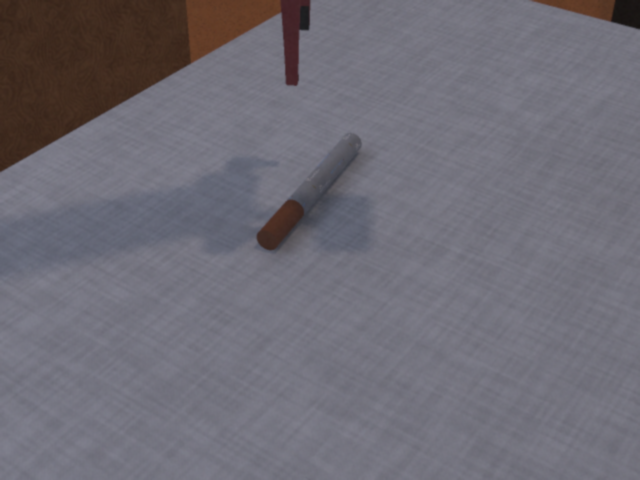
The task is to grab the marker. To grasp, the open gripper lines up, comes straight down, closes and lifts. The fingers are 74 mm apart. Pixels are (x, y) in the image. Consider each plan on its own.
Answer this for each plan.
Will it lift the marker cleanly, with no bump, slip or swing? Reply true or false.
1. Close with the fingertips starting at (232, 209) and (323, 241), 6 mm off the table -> true
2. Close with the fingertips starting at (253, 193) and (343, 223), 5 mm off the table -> true
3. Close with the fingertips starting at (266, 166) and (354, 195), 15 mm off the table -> false
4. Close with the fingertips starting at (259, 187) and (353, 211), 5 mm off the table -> true
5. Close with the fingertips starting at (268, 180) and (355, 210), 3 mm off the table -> true
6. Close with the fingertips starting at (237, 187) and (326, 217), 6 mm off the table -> true
